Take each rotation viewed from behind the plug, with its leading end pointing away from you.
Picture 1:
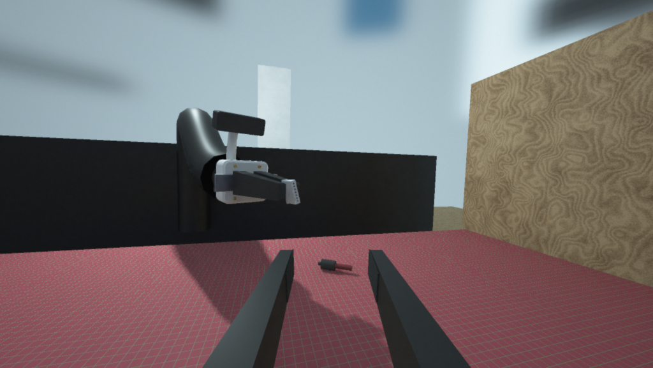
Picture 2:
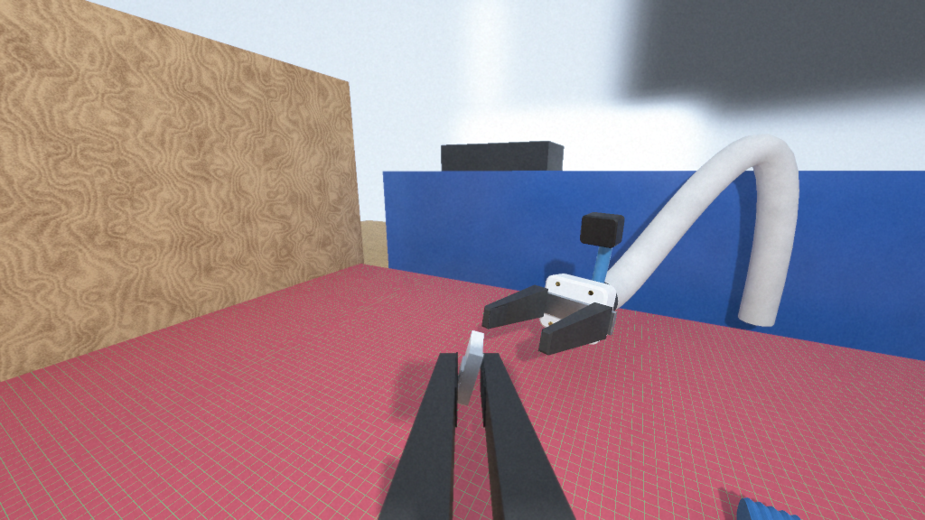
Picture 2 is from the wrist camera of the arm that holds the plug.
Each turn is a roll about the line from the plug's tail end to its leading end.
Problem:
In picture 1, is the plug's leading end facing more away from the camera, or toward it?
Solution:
toward

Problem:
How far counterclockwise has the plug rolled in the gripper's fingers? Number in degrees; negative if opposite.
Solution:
-14

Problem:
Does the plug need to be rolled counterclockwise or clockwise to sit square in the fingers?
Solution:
counterclockwise
